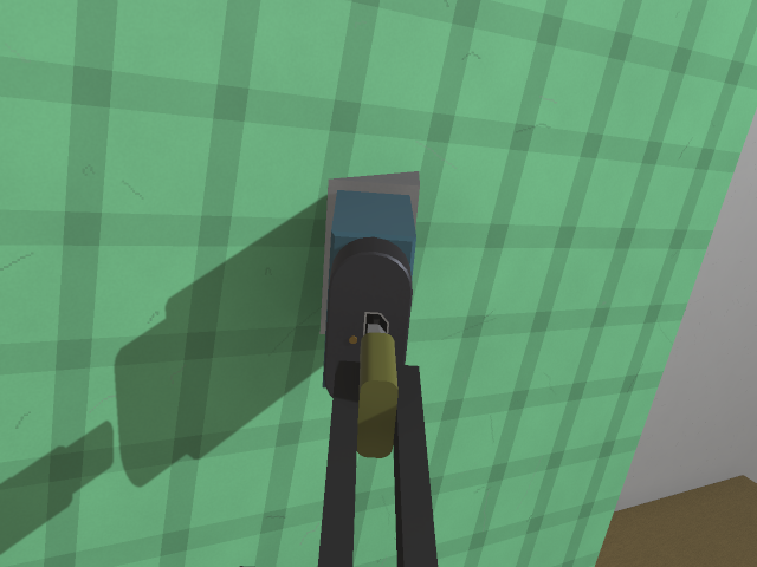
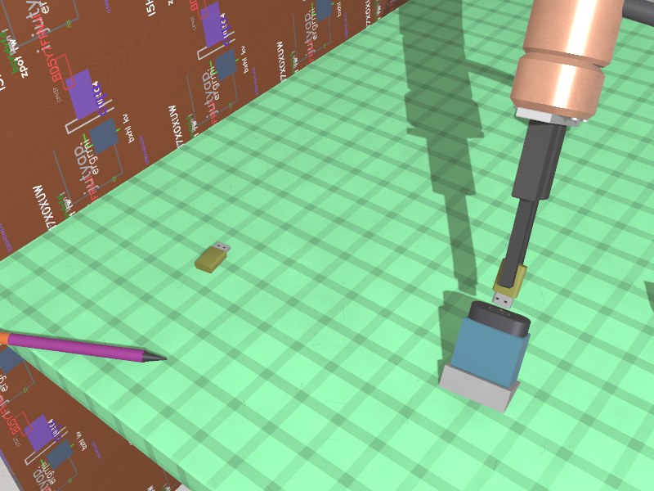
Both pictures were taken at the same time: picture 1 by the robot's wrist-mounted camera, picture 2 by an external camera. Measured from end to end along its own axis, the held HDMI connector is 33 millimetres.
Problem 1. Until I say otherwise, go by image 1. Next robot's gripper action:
Swing the held HDMI connector's tail end 2° farther from the camera, pivoting on its tip. Then push it straight in.
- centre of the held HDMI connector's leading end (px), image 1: (375, 350)
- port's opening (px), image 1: (375, 341)
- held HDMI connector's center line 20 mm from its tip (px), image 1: (375, 389)
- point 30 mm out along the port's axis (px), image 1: (375, 405)
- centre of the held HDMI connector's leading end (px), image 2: (500, 305)
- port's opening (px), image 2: (498, 311)
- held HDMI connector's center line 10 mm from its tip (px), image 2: (504, 292)
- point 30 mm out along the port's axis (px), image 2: (510, 272)
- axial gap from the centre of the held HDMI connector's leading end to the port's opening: 4.8 mm
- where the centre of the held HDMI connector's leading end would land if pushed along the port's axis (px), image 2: (498, 311)
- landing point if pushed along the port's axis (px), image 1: (374, 341)
